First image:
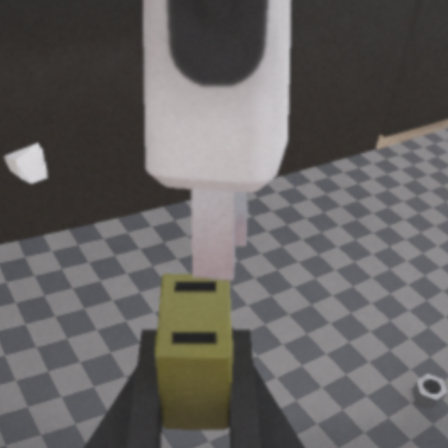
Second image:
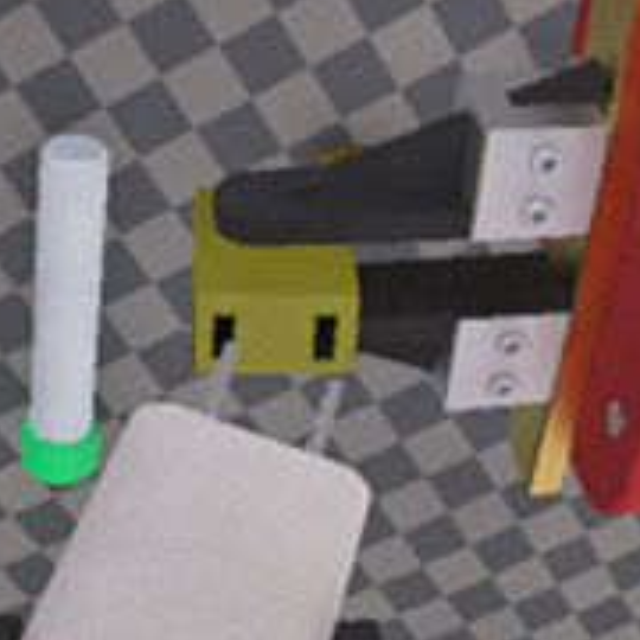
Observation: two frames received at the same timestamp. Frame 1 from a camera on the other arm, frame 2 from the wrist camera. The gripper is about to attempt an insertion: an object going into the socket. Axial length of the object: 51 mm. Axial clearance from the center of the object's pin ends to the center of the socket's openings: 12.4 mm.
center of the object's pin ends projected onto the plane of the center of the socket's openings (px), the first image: (220, 311)
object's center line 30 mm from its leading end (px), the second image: (207, 572)
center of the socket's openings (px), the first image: (194, 311)

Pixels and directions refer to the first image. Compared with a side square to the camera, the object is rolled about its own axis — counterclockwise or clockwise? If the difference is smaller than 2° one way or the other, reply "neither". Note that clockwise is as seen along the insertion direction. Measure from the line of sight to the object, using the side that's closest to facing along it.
clockwise

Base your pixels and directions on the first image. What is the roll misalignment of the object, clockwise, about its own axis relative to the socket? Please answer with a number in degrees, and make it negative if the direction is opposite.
+12
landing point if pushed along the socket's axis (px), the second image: (275, 310)
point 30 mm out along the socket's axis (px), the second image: (284, 517)

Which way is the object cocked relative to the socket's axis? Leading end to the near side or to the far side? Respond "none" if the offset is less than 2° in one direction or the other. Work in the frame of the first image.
near side

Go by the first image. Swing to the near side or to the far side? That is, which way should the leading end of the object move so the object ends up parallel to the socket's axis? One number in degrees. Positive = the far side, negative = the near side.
+16
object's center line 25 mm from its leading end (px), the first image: (222, 113)
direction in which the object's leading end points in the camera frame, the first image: [0.00, 0.98, 0.17]

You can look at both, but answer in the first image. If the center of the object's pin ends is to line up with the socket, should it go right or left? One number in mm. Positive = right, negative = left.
-4

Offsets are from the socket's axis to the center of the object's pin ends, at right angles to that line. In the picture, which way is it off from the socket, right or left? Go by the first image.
right

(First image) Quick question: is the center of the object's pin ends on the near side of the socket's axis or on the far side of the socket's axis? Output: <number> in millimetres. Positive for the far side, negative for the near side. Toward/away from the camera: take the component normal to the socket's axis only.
0
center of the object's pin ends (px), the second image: (279, 378)
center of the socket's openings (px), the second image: (274, 337)
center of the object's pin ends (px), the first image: (221, 260)

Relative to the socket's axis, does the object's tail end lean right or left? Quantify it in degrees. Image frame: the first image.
0°

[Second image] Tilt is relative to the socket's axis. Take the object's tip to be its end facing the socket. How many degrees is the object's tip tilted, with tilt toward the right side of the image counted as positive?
16°
